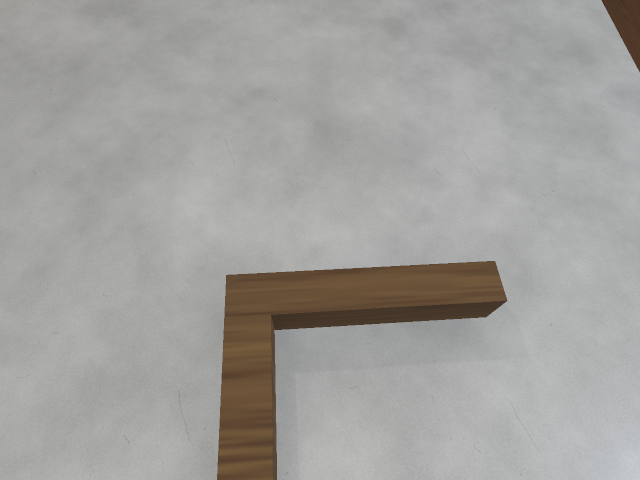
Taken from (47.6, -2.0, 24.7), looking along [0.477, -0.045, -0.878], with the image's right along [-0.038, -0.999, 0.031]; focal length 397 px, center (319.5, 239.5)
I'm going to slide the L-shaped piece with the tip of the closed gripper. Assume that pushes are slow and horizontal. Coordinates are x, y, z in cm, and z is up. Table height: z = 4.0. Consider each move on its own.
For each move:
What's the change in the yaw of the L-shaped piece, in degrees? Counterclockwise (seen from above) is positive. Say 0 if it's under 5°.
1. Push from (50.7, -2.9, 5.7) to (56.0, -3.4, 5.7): 0
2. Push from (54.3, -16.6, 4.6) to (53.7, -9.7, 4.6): 0
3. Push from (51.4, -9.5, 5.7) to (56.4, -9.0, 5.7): 21
